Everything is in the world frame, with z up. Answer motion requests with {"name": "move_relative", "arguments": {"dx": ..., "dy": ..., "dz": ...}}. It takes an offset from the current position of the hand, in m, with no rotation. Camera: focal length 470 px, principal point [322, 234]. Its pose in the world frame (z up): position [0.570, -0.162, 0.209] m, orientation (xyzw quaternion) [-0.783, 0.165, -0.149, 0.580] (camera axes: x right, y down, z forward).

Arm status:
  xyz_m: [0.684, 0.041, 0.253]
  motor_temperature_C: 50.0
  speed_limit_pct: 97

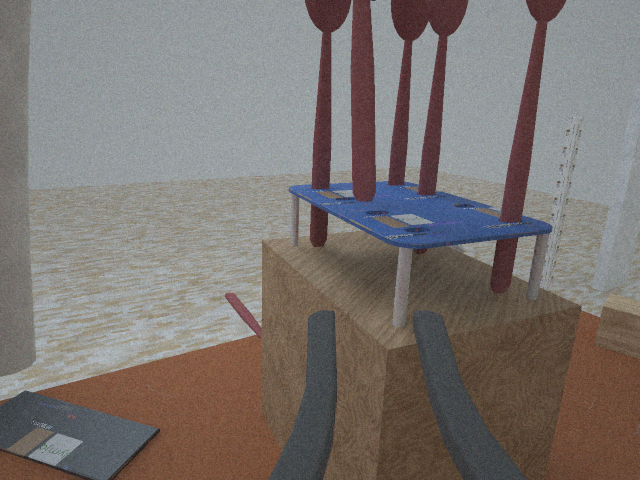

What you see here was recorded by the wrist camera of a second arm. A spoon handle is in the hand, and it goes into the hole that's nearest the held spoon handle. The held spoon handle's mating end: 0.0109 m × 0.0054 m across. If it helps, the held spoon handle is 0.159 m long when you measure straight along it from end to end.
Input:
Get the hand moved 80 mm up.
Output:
{"name": "move_relative", "arguments": {"dx": 0.000, "dy": 0.000, "dz": 0.080}}
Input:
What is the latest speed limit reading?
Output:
97%
